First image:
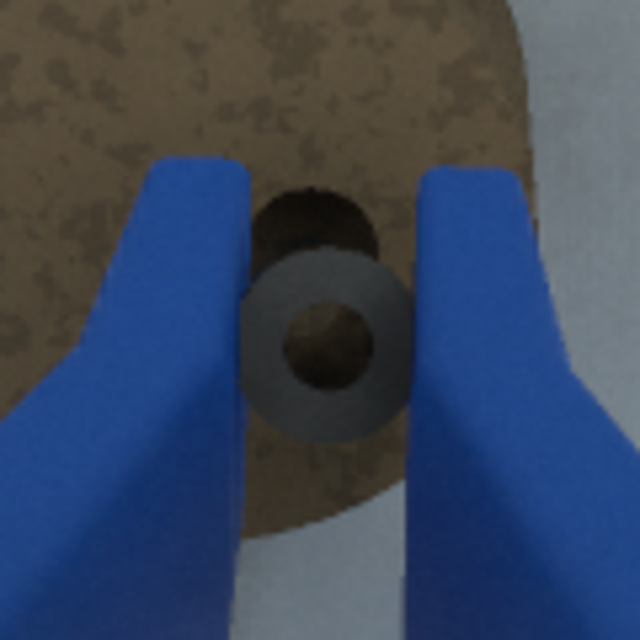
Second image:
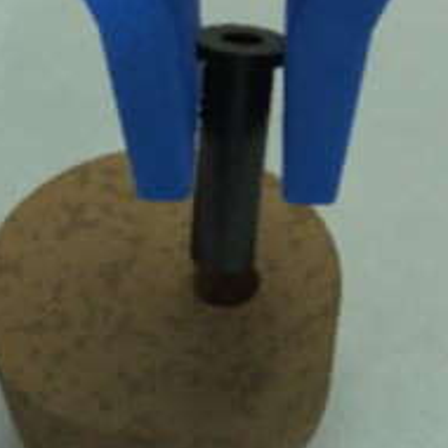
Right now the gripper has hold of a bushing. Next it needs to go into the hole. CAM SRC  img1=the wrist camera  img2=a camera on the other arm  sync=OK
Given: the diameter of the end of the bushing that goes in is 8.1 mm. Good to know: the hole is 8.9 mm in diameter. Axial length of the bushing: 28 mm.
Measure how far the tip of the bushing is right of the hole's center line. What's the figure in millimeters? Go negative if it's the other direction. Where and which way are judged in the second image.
0

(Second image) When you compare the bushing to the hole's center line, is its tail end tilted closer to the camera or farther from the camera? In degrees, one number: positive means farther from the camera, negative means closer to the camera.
+20

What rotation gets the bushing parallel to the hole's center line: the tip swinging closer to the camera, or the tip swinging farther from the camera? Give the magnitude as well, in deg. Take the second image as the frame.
20° farther

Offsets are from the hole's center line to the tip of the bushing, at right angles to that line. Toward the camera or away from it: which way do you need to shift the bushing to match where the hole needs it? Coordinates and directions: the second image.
Away

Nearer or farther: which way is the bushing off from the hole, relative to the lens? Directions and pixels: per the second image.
Nearer

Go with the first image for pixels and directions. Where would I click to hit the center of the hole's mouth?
(311, 248)

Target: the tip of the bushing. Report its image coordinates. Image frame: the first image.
(303, 296)

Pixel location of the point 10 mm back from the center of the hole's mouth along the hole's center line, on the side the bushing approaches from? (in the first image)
(306, 315)

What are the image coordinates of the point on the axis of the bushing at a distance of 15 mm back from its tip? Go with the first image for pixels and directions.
(315, 321)

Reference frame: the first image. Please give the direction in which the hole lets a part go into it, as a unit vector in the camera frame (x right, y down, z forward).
[0.08, -0.40, 0.91]

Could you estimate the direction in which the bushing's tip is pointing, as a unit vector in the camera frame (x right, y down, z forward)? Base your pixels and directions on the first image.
[-0.01, -0.06, 1.00]

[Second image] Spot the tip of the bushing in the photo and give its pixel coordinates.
(222, 256)

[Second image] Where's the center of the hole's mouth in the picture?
(225, 280)

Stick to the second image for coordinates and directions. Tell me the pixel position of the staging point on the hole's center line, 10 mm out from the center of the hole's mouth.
(224, 229)

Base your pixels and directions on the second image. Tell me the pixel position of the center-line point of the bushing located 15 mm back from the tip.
(232, 145)

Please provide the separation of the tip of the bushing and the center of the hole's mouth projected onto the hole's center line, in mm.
6

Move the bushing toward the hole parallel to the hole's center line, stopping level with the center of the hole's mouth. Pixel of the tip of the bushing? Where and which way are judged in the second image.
(222, 285)

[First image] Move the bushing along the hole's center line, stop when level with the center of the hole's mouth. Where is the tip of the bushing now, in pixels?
(306, 258)
